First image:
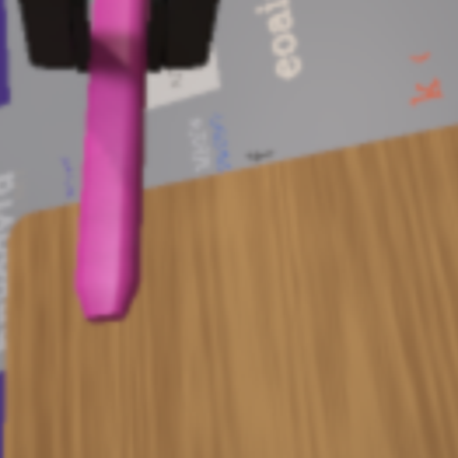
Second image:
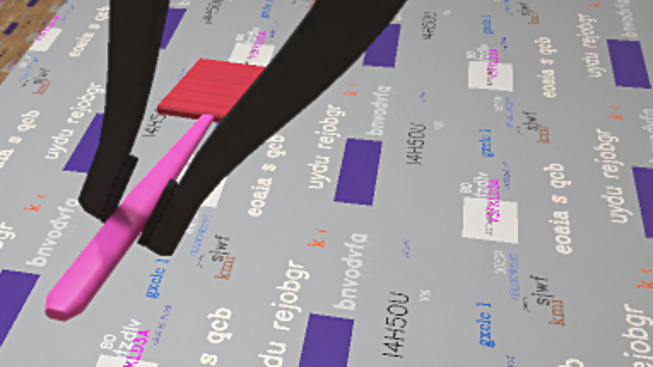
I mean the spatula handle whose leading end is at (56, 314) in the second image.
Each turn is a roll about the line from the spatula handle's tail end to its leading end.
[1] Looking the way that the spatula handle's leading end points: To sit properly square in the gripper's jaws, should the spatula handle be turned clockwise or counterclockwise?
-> Counterclockwise

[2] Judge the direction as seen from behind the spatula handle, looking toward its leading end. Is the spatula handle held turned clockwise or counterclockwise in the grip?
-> Clockwise
